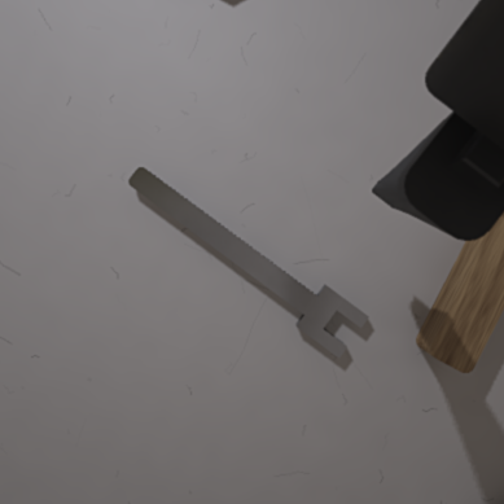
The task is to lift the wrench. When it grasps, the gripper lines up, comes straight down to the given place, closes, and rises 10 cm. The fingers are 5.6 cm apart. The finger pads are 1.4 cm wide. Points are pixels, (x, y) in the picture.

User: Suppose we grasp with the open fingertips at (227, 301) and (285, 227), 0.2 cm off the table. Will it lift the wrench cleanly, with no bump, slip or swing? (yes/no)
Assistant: yes
